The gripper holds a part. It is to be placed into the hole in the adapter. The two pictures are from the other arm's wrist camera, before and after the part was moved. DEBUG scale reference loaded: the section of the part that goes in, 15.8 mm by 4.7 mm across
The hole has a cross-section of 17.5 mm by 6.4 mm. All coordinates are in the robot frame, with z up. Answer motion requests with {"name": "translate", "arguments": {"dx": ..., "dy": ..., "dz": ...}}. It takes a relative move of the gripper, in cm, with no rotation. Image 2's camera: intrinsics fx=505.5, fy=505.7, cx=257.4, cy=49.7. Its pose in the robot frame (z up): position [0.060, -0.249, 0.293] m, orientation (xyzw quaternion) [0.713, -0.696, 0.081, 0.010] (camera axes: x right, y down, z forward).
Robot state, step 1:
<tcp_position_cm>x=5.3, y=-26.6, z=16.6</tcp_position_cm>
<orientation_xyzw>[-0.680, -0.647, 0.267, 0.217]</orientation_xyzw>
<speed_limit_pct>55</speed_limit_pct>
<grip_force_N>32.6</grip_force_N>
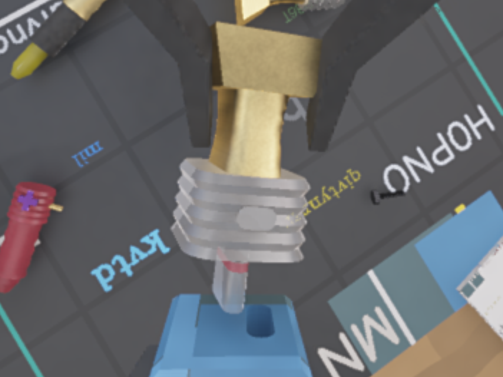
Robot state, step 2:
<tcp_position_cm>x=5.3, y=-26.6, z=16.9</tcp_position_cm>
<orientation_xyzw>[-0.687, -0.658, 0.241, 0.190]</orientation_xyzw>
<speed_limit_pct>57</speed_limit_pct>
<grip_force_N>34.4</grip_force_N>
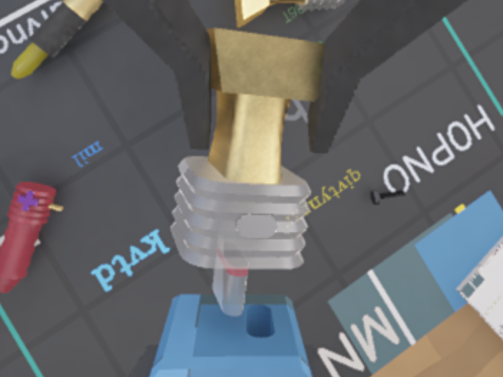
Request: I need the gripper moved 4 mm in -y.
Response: {"name": "translate", "arguments": {"dx": 0.0, "dy": -0.4, "dz": 0.0}}

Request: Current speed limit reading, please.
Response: 57%

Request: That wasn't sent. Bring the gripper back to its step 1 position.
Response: {"name": "translate", "arguments": {"dx": 0.0, "dy": 0.0, "dz": -0.3}}
